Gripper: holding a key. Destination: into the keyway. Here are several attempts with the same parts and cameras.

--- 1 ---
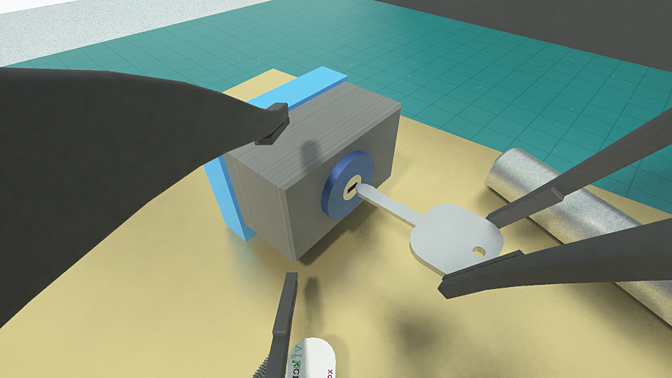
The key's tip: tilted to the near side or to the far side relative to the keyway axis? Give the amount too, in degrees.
1.6° to the far side
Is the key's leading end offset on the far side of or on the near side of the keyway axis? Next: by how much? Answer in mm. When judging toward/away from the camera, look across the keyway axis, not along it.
3.8 mm to the near side

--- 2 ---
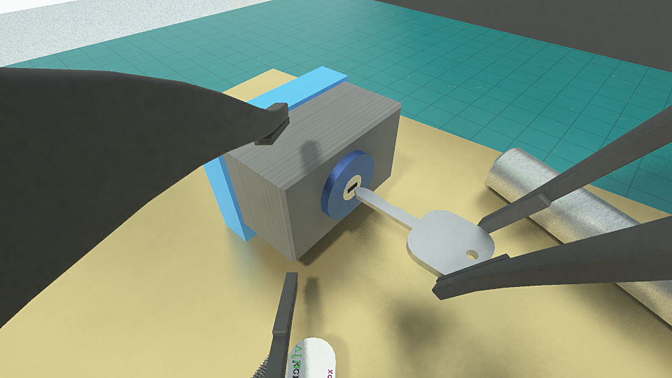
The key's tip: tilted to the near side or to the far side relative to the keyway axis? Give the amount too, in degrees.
0.0°
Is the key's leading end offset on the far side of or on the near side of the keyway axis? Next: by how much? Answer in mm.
0.0 mm

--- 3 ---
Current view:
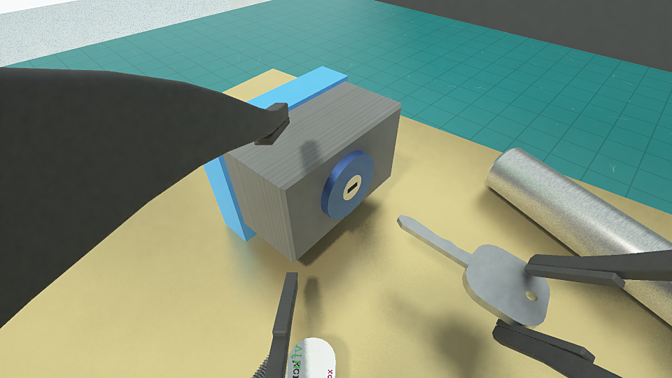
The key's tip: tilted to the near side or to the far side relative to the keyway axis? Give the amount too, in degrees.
8.5° to the near side
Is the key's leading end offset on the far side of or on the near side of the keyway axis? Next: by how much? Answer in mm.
0.8 mm to the far side

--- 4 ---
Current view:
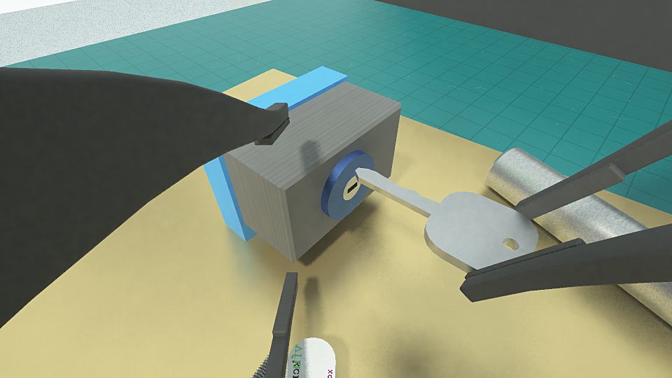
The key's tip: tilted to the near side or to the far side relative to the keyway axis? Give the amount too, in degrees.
0.2° to the near side
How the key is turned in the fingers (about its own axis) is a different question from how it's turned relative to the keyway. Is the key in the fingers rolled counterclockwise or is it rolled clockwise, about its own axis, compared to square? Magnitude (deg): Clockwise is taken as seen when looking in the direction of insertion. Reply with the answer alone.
0.1° counterclockwise
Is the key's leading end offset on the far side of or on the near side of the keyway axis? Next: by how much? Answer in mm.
23.4 mm to the near side

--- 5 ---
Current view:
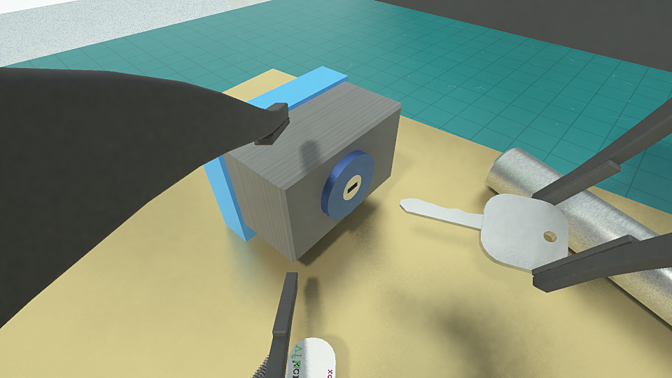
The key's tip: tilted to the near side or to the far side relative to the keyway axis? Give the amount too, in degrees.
11.8° to the near side
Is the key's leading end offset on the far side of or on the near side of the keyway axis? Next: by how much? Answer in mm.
1.6 mm to the near side

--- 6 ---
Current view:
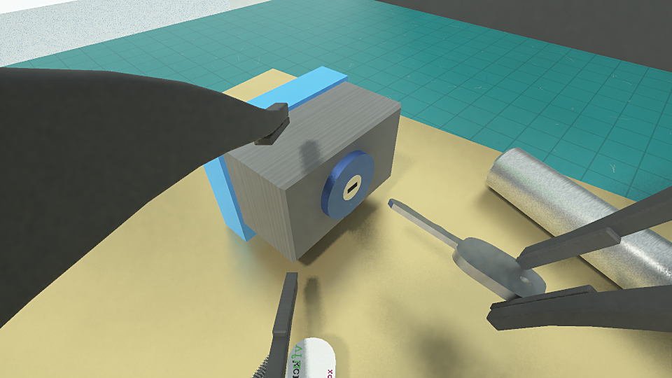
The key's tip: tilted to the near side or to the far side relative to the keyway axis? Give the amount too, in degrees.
1.8° to the far side
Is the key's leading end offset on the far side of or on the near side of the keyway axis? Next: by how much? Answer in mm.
3.9 mm to the near side

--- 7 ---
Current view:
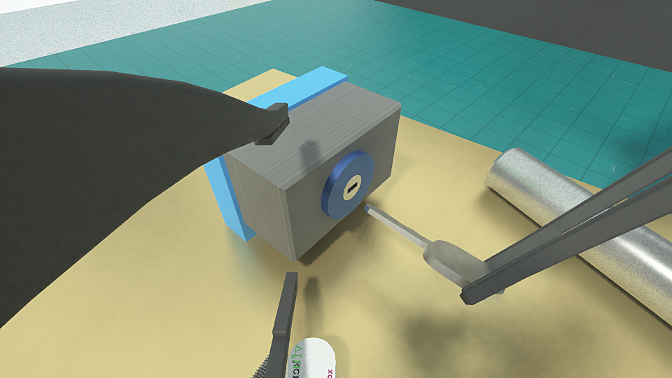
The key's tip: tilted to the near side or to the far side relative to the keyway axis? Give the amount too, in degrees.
0.4° to the far side
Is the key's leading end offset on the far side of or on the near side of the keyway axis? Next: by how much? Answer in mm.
0.1 mm to the near side

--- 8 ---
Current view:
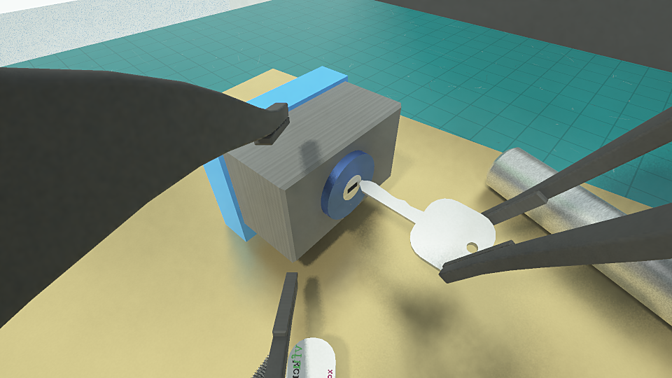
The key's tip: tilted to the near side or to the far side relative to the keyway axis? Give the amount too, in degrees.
2.2° to the near side
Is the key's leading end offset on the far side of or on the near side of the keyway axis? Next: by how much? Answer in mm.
4.6 mm to the far side
